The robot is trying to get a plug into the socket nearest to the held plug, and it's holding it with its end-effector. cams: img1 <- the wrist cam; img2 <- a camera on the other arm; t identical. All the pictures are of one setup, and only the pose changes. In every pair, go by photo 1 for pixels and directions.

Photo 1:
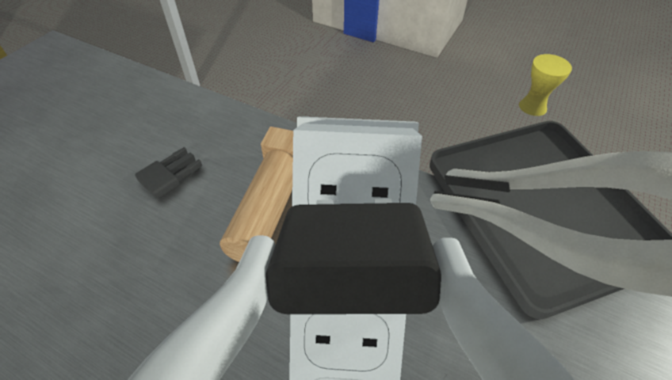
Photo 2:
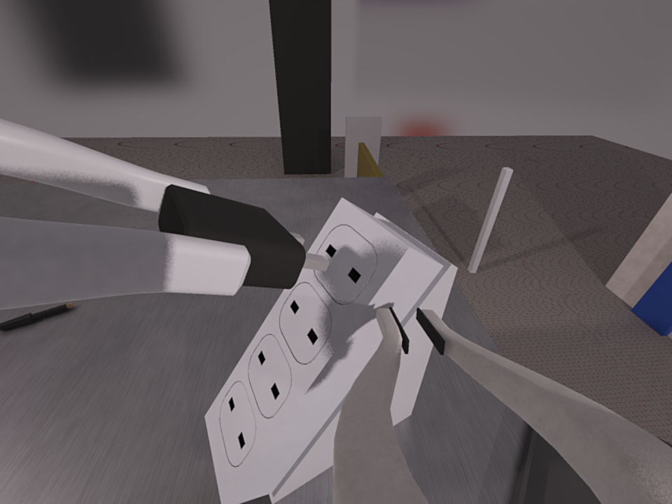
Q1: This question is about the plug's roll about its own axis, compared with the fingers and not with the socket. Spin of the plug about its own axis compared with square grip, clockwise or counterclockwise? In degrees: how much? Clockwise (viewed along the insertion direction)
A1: Counterclockwise, 2°
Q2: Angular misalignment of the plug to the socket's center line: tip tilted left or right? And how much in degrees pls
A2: 0°
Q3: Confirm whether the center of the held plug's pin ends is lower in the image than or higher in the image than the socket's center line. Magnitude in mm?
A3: 0 mm
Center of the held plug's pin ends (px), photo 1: (354, 203)
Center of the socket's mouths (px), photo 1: (354, 191)

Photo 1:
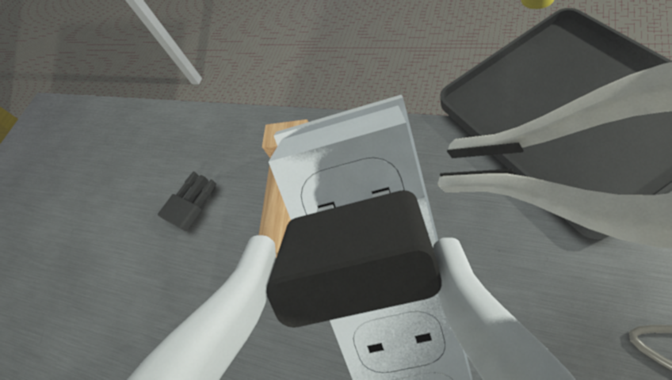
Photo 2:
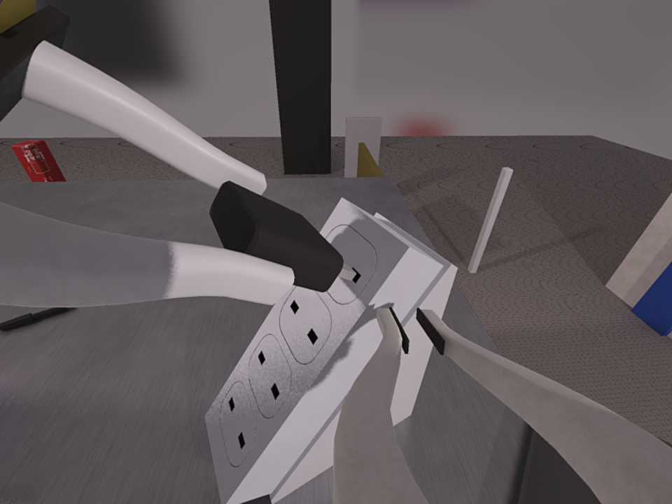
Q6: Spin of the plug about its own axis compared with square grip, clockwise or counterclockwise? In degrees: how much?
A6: Counterclockwise, 16°
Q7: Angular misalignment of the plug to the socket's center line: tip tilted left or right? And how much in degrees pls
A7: 0°
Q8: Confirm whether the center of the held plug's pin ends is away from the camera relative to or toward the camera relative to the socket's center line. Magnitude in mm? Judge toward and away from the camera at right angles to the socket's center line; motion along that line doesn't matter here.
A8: 0 mm
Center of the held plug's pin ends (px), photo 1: (353, 203)
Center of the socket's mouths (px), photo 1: (354, 201)

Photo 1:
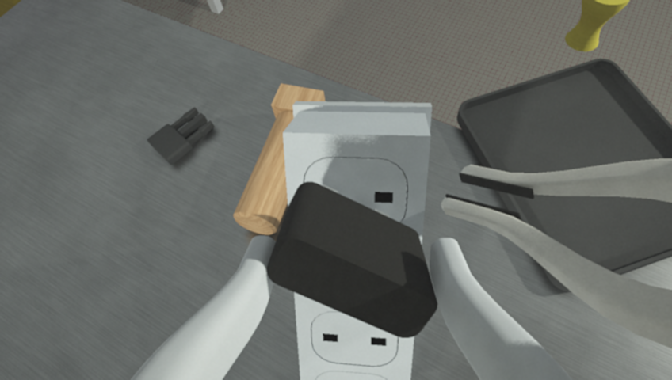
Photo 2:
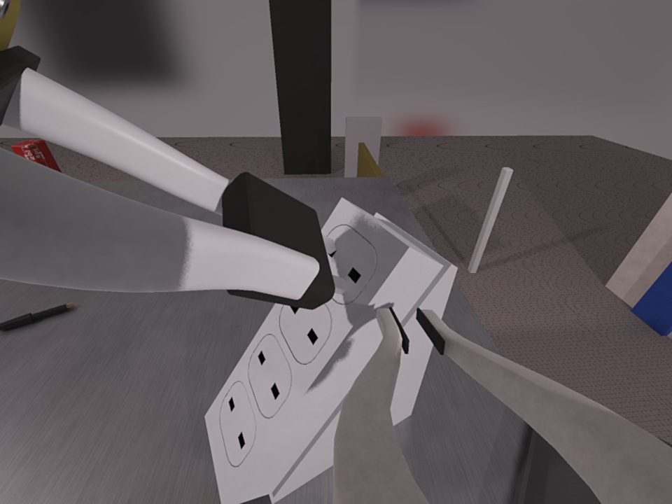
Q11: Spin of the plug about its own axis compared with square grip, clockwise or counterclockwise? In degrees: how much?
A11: Clockwise, 27°
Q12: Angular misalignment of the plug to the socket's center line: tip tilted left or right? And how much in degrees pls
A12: Left, 4°
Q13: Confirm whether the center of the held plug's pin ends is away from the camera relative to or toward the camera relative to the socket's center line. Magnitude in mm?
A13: Away, 3 mm
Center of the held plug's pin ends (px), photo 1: (354, 203)
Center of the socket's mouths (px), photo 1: (354, 196)

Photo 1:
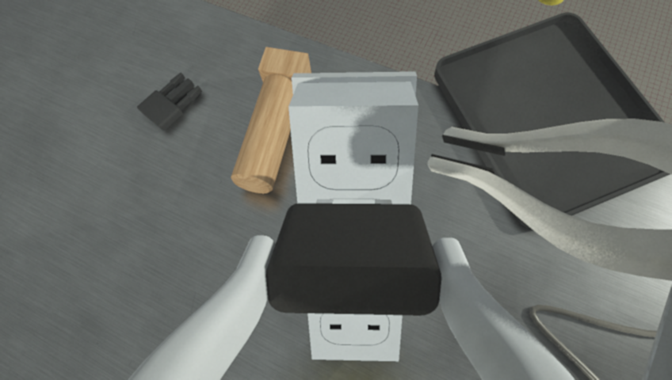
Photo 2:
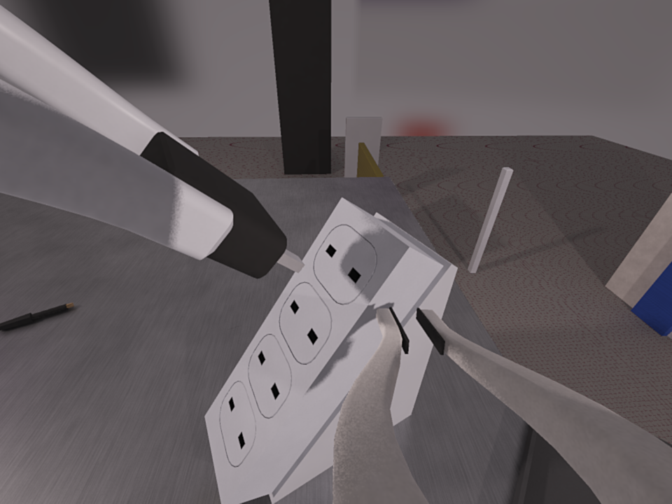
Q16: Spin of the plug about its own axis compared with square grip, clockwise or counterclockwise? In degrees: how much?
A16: 0°
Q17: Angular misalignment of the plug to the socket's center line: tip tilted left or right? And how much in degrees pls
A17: 0°
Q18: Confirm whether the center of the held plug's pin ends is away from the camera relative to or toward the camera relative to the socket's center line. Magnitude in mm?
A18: Away, 3 mm
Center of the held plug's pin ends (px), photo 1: (354, 203)
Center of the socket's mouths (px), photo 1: (353, 159)

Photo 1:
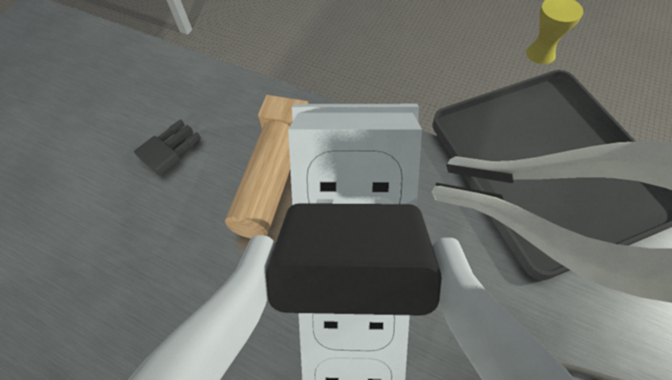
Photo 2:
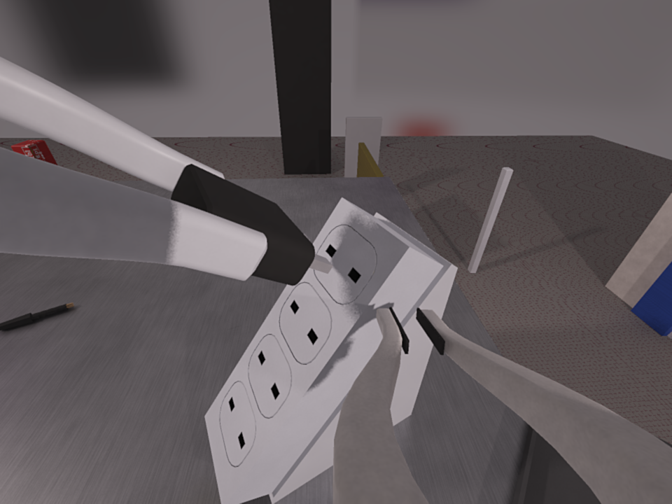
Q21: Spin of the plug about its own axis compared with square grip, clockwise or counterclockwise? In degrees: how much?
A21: 0°
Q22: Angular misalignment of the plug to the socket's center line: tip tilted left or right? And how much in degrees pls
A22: 0°
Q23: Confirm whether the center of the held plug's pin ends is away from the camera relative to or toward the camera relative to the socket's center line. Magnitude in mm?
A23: 0 mm
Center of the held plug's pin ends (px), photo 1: (354, 203)
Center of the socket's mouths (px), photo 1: (354, 187)

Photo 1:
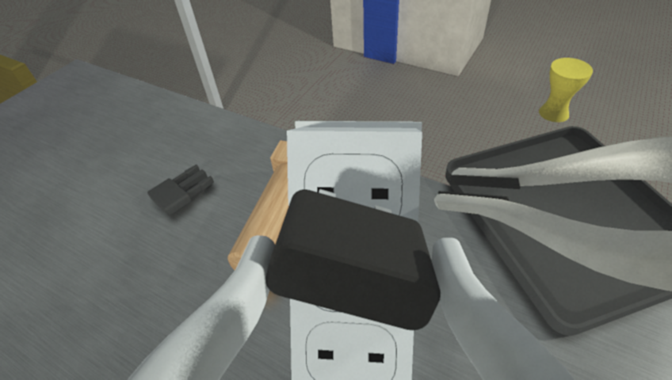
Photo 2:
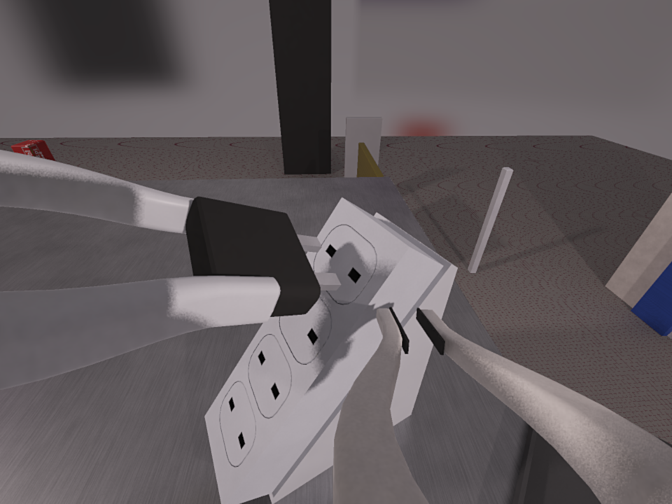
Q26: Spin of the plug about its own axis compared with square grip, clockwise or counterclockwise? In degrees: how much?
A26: Clockwise, 17°
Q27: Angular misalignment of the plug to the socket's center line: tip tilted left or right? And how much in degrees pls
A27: Left, 3°
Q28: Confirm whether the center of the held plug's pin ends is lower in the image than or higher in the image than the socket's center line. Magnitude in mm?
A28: Lower, 2 mm
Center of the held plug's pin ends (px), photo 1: (354, 203)
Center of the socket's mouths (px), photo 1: (352, 193)
